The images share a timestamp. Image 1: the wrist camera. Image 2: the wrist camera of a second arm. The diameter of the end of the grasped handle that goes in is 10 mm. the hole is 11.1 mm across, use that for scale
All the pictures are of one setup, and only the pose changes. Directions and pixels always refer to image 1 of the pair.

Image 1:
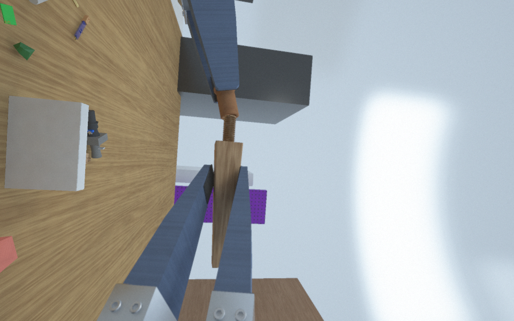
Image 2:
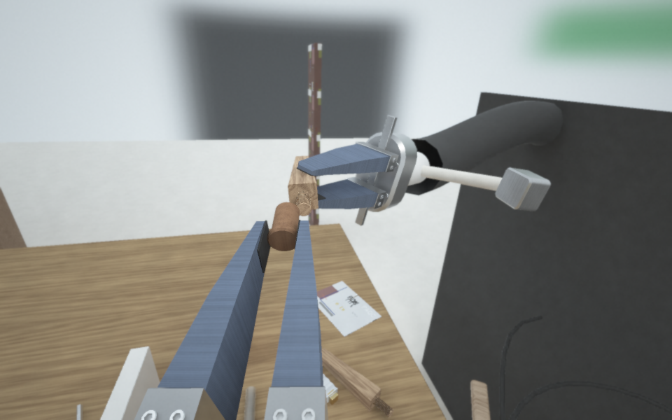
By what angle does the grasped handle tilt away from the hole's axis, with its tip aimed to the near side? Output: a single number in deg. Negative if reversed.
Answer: 2.2

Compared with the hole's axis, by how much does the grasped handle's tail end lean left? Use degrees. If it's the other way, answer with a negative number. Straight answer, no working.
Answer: 14.1

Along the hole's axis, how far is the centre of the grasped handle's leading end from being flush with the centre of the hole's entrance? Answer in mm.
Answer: 3 mm

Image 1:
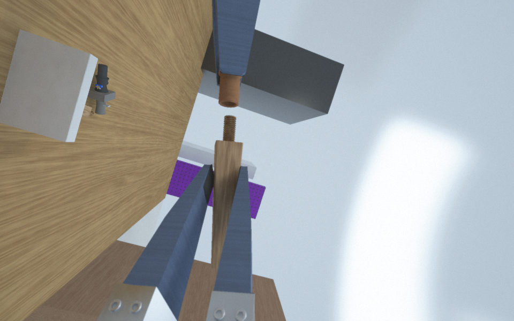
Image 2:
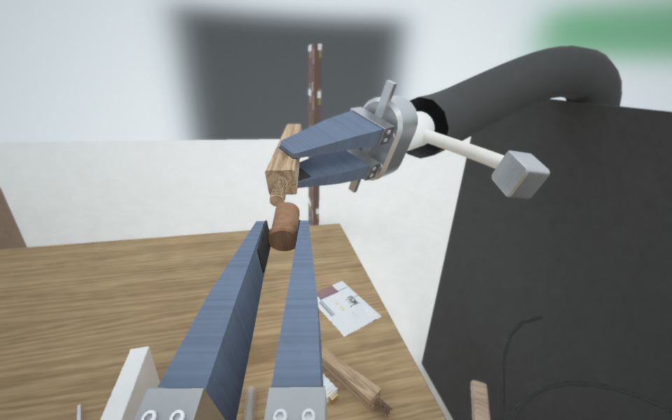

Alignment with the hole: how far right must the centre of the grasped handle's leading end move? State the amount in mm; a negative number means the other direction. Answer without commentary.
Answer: -2

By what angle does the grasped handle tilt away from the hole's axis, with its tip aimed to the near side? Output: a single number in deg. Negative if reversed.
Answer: -1.5

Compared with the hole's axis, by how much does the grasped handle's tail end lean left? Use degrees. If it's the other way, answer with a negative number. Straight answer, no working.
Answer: 0.2

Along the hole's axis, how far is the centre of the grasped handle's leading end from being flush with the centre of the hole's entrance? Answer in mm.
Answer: 8 mm

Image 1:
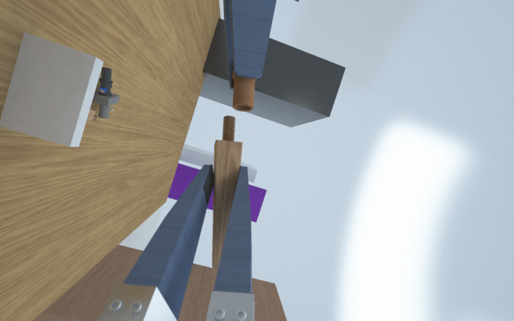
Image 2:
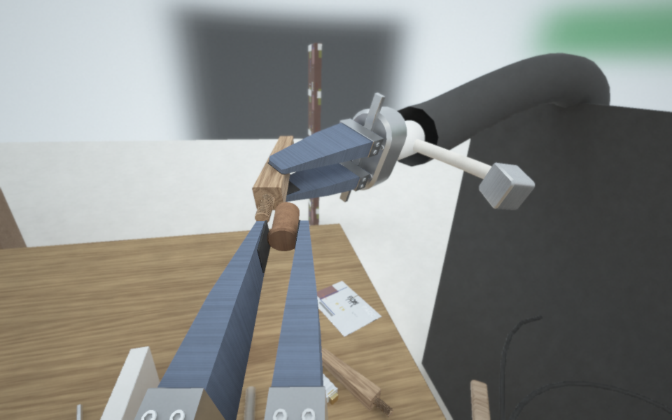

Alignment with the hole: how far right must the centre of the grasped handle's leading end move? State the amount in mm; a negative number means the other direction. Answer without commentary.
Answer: 10

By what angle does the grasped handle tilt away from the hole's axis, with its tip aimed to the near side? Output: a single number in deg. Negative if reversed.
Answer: -3.0

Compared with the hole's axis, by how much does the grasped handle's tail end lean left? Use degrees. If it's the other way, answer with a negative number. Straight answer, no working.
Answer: -0.5

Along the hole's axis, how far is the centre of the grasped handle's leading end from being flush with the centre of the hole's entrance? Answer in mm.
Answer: 3 mm
